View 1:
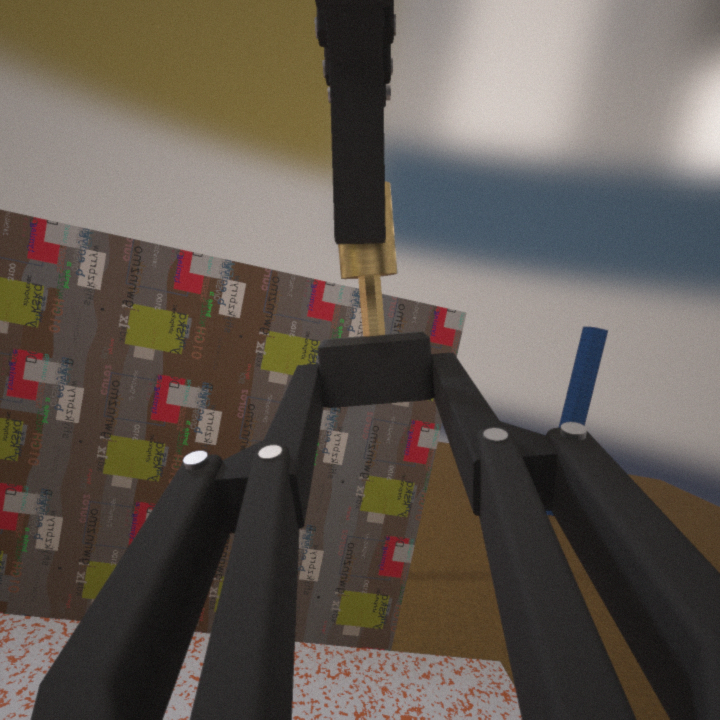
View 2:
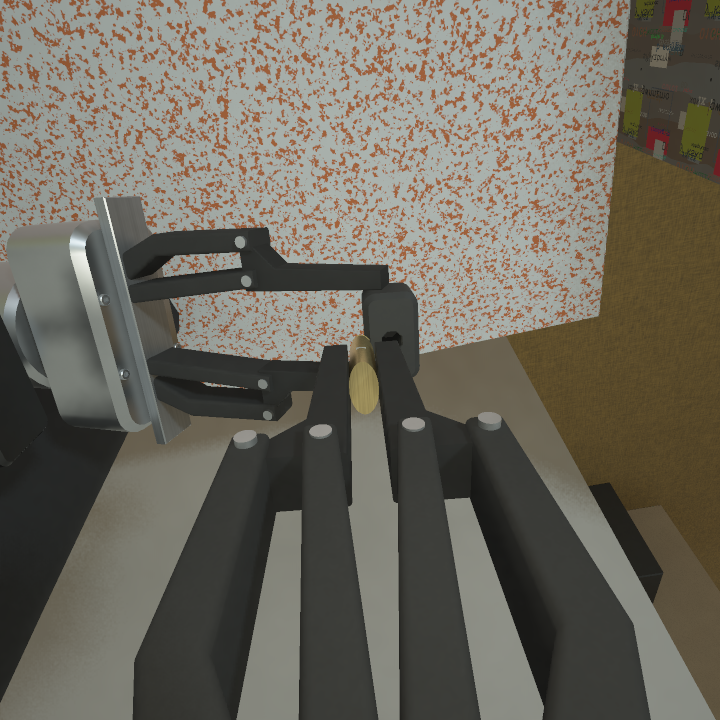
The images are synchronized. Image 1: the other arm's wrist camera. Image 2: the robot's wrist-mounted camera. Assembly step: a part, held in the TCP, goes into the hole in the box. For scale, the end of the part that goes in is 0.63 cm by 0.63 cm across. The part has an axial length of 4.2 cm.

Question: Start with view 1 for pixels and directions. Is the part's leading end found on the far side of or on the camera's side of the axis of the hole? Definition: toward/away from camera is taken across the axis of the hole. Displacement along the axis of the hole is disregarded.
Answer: camera's side

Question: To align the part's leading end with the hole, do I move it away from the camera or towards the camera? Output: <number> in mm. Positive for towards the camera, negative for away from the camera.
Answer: -11

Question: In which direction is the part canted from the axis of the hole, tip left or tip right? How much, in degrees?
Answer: 0°

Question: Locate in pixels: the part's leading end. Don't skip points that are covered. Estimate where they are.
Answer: [374, 335]

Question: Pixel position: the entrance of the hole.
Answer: [375, 335]

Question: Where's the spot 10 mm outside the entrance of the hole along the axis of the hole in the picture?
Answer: [372, 303]

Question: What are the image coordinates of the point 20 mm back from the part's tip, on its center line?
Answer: [368, 265]

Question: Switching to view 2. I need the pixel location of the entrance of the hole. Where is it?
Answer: [392, 341]

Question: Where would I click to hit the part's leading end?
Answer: [361, 342]

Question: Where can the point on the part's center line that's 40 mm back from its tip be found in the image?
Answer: [363, 385]

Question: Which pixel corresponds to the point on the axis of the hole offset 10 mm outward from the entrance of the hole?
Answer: [394, 349]

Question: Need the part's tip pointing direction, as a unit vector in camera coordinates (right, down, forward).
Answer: [-0.02, -0.34, 0.94]

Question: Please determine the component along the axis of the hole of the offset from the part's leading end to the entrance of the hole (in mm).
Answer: 0 mm

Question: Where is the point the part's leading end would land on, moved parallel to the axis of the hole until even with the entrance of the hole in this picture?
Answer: [361, 342]

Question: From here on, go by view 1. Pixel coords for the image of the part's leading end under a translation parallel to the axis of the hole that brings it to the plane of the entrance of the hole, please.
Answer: [374, 336]
